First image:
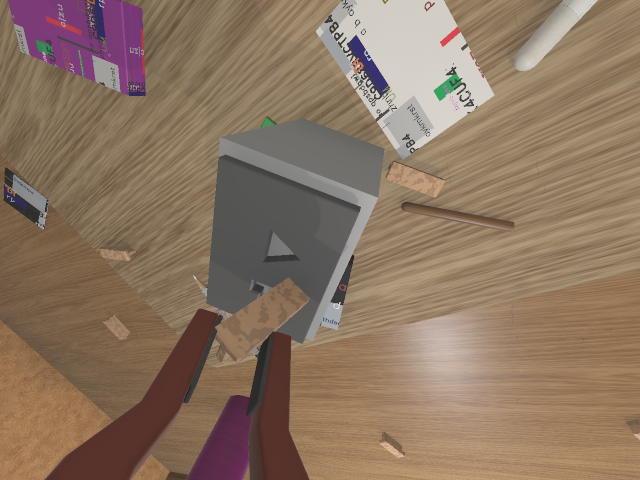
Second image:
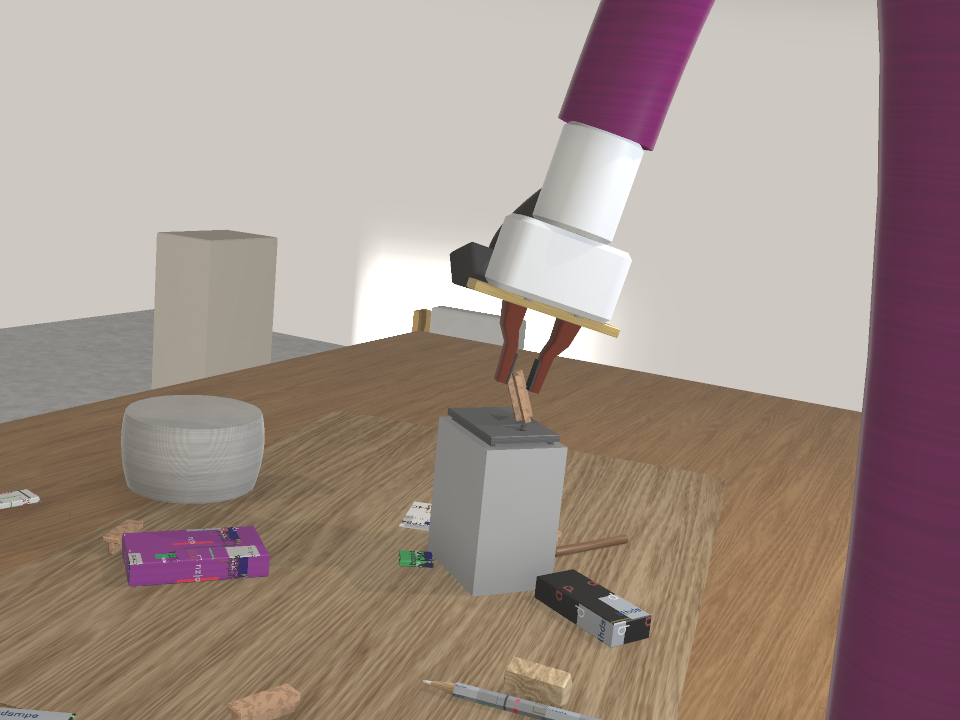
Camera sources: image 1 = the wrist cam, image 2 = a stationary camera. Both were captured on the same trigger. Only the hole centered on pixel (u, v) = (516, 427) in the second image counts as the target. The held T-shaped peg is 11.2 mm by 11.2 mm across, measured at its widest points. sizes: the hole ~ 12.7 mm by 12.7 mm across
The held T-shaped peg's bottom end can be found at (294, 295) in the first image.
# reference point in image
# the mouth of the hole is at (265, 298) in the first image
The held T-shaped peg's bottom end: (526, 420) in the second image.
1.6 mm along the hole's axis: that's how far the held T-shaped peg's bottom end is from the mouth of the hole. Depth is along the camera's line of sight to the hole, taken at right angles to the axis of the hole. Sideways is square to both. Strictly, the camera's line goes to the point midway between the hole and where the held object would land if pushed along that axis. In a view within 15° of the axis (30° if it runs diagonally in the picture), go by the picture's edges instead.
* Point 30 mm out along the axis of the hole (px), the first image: (224, 363)
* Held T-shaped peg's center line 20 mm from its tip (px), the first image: (256, 326)
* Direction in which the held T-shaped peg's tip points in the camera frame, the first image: [0.54, -0.32, 0.78]
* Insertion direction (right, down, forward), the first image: [0.24, -0.47, 0.85]
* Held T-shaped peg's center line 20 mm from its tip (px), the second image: (519, 392)
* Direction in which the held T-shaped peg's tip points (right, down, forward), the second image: [0.22, 0.92, 0.33]
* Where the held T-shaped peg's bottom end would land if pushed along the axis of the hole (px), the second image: (525, 423)
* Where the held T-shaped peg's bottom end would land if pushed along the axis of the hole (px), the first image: (296, 292)
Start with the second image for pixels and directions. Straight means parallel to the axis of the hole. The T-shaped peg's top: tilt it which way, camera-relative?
Away from the camera.
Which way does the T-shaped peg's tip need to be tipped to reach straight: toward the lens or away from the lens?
Toward the lens, by 10°.
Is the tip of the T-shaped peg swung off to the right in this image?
Yes.
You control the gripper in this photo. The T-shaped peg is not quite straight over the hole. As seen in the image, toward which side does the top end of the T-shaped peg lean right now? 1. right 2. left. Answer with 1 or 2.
2
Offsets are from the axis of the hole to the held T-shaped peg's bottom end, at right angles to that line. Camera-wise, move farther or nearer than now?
Nearer
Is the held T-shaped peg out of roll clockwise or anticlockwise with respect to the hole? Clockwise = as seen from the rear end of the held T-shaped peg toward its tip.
Clockwise
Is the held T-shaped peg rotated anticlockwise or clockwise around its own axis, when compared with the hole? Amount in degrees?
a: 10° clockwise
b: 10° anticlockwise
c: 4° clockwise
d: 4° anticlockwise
a
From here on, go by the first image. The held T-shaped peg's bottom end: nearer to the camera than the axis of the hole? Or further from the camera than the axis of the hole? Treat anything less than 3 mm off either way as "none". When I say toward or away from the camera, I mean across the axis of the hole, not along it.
Nearer
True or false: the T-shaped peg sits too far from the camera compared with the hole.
False
